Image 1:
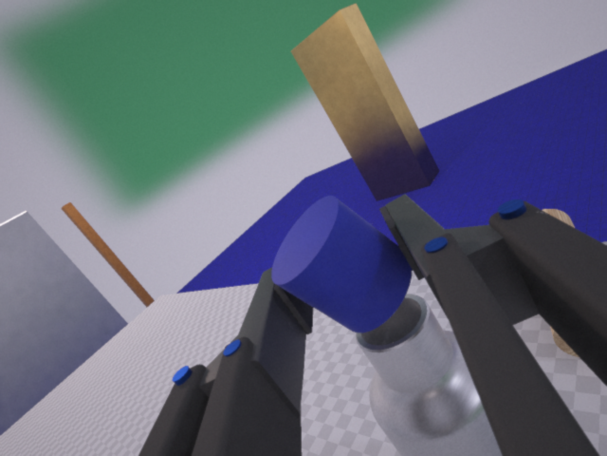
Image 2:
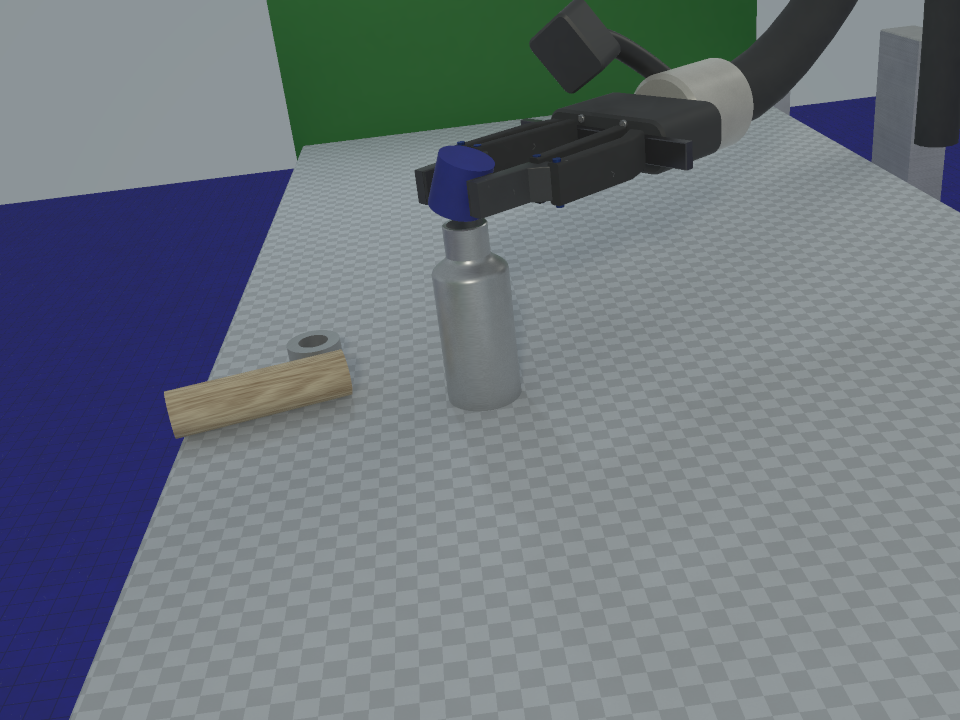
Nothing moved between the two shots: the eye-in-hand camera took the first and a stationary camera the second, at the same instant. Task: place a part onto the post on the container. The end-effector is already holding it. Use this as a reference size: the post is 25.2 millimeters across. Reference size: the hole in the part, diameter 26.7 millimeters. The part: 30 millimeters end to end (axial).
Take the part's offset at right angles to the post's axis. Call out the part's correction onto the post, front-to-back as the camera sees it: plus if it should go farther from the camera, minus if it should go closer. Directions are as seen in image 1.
-4 mm
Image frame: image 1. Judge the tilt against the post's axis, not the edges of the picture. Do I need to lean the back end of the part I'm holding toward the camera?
No.
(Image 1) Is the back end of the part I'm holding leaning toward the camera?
Yes.
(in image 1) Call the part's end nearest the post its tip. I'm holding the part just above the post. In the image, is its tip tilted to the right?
Yes
